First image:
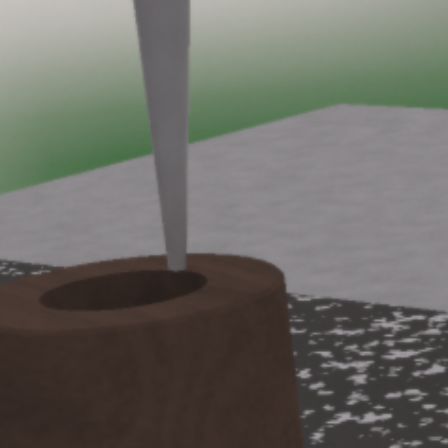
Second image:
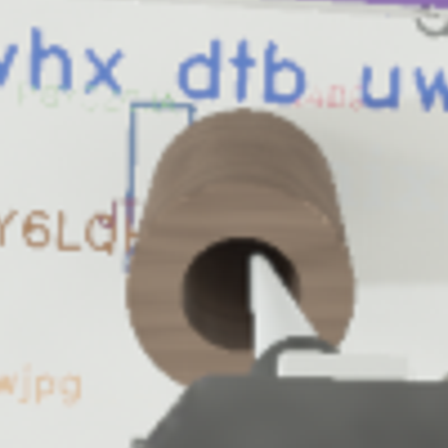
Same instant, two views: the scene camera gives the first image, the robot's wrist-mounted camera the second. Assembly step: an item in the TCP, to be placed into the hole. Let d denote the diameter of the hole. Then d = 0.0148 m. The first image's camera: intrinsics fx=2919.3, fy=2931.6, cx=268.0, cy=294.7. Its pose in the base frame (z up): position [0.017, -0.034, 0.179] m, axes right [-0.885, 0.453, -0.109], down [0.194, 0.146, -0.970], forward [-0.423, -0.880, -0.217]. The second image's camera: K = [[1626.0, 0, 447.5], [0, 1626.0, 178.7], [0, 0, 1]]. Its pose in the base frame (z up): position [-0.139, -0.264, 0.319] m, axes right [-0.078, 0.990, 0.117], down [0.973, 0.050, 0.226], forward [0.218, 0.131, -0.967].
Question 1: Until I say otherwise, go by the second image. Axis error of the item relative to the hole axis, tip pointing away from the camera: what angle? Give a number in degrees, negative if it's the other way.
1
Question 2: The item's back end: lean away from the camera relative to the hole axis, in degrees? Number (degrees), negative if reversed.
-1
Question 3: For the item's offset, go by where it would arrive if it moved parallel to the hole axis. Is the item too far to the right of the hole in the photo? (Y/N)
Y
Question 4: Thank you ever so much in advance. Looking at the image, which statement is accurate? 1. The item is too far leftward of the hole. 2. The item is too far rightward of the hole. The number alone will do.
2
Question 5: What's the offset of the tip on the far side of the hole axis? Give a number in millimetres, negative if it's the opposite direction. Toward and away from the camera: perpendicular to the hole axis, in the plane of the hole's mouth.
-4
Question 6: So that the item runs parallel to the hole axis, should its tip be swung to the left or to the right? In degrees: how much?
right, 4°
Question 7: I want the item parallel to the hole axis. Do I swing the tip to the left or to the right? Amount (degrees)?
right, 4°
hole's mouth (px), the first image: [123, 289]
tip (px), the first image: [177, 268]
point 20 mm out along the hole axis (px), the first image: [95, 61]
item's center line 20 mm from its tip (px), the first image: [164, 40]
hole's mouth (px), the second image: [241, 294]
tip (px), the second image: [258, 262]
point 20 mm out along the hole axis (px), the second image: [240, 347]
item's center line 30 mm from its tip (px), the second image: [282, 335]
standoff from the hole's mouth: 1 mm
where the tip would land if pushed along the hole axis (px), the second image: [258, 259]
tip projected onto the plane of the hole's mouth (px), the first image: [179, 282]
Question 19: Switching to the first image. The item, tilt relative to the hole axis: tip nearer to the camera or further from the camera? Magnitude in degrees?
further, 3°
